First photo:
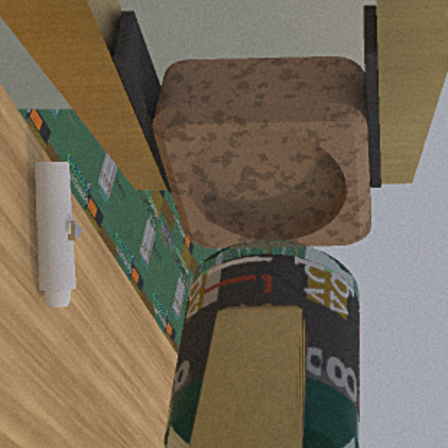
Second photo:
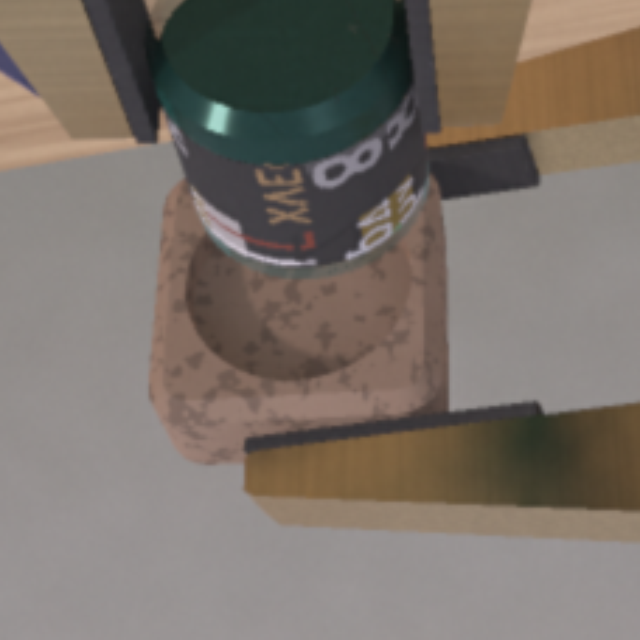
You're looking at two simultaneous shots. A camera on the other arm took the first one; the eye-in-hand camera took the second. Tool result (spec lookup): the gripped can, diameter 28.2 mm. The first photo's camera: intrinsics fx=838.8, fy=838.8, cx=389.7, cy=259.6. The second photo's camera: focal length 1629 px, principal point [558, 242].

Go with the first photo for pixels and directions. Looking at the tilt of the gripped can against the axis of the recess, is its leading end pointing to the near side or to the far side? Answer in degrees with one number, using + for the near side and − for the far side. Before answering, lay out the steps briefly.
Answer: If it were straight, the gripped can would be seen about 53° from end-on
It's seen about 51° from end-on
Its back end leans 53 - 51 = 2° to the near side, so its leading end points to the far side
Answer: -2
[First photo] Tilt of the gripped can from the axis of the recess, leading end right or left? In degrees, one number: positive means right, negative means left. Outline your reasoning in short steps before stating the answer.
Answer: Leading end at [276, 287]
10 mm back along its center line: [272, 335]
If it were straight, that would be at [272, 335]
The difference has a component of 0.3 px left
At about 6.24 px/mm, that's 0.3 / 6.24 = 0.0 mm
Its back end leans asin(0.0 / 10) = 0° that way
Answer: 0
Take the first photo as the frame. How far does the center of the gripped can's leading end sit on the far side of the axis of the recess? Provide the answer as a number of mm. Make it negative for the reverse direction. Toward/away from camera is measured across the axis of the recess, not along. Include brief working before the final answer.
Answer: The first photo: leading end at [276, 287], recess at [267, 188]
The second photo: leading end at [314, 186], recess at [298, 278]
Let g be the gap along the axis, d the offset away from the first photo's camera, and s the offset to the right in the first photo
s ≈ 3.1 mm
In the first photo it looks 16.3 mm out along the axis: 0.72 g + 0.69 d - 0.01 s = 16.3
In the second photo it looks 4.9 mm across the axis (right is positive): -0.9 d - 0.44 s = 4.9
Solving: g = 29.4 mm, d = -7.0 mm
Answer: -7.0
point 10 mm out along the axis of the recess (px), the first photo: [264, 226]
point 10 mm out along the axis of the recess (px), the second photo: [287, 240]
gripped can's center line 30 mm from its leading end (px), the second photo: [280, 31]
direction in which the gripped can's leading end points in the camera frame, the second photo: [-0.01, 0.51, 0.86]
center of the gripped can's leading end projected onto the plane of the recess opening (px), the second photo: [344, 303]
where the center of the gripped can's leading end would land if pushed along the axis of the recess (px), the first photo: [286, 165]
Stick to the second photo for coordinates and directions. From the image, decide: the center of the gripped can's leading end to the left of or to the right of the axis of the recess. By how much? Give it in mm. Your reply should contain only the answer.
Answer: right, 5.1 mm
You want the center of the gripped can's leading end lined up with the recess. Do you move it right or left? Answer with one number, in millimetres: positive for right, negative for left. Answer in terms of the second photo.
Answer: -5.1
